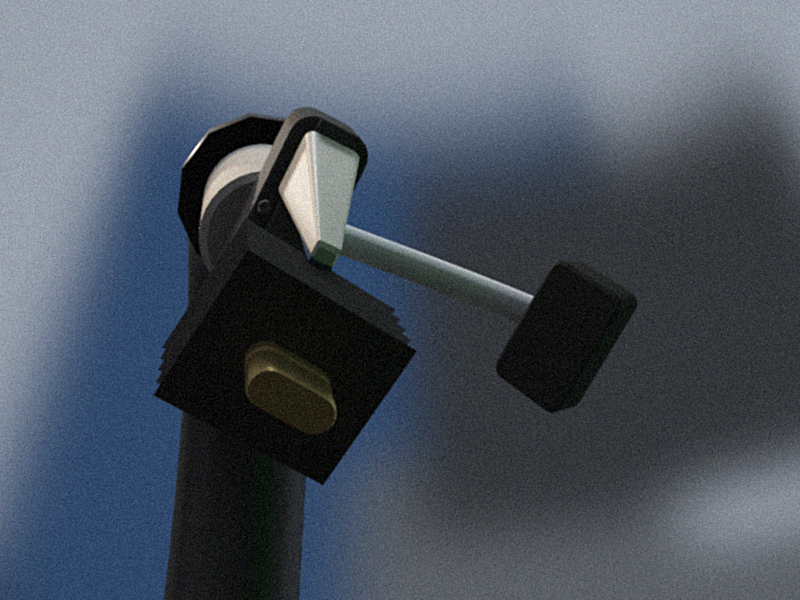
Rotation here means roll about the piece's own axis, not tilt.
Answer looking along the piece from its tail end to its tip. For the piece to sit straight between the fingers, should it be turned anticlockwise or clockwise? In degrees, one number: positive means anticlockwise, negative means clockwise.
-7
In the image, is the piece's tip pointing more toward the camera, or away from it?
Toward
